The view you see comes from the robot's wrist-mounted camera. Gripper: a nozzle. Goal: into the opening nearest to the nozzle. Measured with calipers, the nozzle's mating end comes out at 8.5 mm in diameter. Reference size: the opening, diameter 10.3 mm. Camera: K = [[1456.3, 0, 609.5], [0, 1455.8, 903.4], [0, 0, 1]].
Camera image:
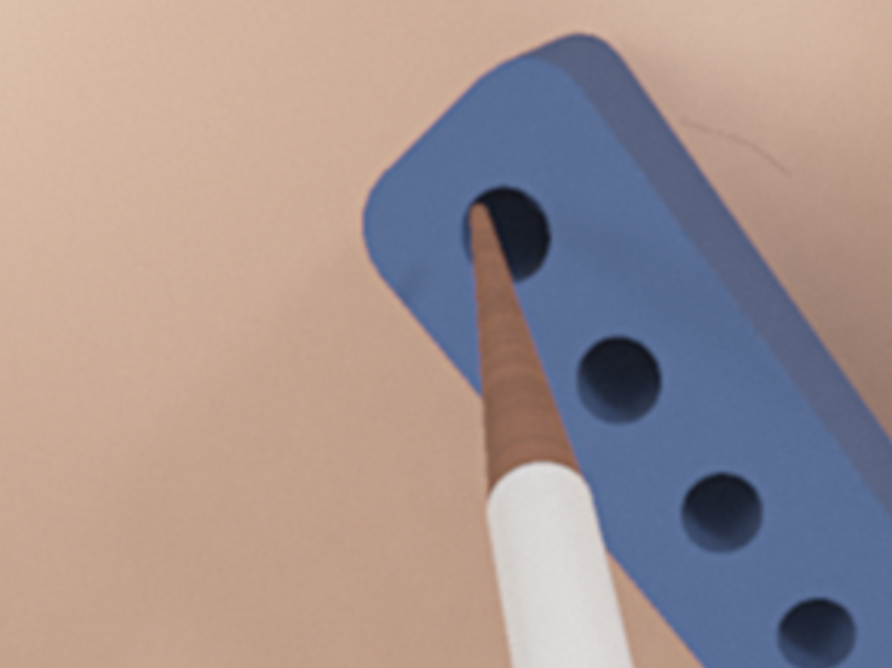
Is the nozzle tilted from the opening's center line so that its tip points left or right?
Left

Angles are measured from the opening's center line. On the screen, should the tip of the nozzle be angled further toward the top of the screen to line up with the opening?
No

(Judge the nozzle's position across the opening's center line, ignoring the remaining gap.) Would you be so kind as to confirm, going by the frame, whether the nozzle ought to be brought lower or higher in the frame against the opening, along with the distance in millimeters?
Lower, 3 mm

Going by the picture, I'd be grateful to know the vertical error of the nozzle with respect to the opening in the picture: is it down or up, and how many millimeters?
Up, 3 mm
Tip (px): (478, 213)
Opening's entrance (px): (506, 235)
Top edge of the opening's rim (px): (504, 185)
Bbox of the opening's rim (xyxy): [461, 185, 551, 284]
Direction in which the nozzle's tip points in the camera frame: [-0.15, -0.76, 0.63]

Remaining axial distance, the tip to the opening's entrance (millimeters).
Can't tell exactly from nearly end-on: roughly 0 to 16 mm. A look from the side would settle it.
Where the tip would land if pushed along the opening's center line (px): (489, 202)
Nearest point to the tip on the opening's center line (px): (495, 248)
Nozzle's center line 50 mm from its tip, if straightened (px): (381, 307)
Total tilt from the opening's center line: 22°
